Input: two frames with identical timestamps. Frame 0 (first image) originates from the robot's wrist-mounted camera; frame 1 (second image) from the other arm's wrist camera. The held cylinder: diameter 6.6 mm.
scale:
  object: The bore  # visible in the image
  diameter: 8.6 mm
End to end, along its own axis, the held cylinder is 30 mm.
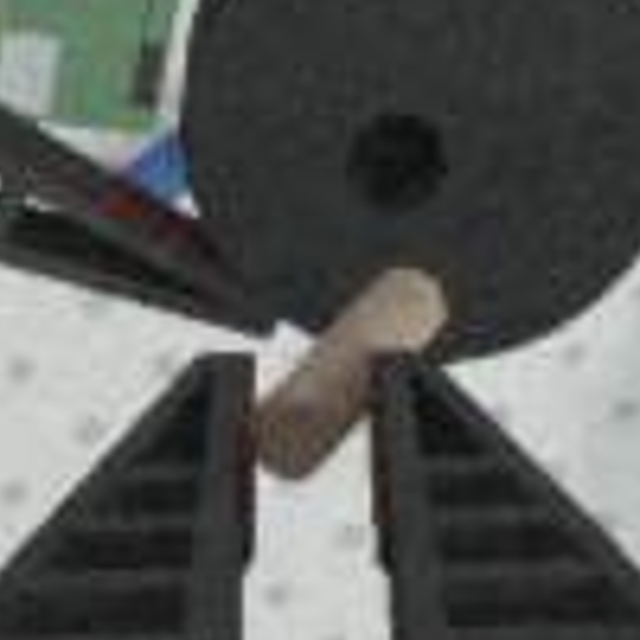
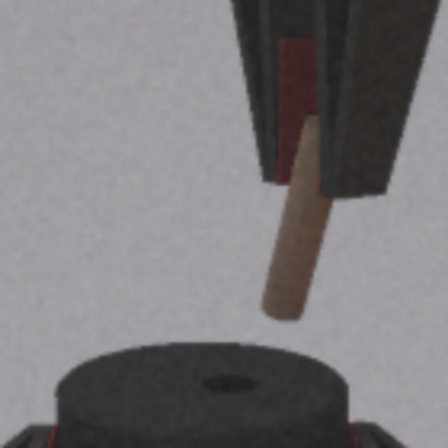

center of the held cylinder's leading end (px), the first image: x=406, y=305
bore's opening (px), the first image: x=397, y=162
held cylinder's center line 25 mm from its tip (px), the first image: x=309, y=414
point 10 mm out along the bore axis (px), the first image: x=404, y=198
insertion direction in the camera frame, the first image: [-0.05, -0.36, 0.93]
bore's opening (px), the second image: x=229, y=383
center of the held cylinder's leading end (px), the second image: x=281, y=309
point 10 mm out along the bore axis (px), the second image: x=230, y=318
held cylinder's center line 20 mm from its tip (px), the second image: x=312, y=190
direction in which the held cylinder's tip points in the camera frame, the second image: [-0.19, 0.78, 0.60]
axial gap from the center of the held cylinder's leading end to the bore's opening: 0.99 cm
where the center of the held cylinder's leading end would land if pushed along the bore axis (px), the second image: x=280, y=372
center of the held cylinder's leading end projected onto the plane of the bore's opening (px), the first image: x=399, y=265
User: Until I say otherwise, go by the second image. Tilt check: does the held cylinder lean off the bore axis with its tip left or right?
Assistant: left
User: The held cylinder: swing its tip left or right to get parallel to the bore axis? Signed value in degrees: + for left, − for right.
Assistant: -11
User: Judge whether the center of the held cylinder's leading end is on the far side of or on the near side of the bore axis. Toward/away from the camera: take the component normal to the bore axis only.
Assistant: far side
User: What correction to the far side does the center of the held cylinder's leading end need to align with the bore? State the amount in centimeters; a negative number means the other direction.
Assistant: -0.56
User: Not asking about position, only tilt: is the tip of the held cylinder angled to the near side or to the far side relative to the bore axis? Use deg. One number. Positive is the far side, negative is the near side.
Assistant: 17
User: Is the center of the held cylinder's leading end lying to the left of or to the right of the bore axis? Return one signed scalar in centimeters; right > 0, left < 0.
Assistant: 0.76
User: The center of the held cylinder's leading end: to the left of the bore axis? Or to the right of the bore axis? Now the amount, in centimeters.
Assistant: right, 0.76 cm
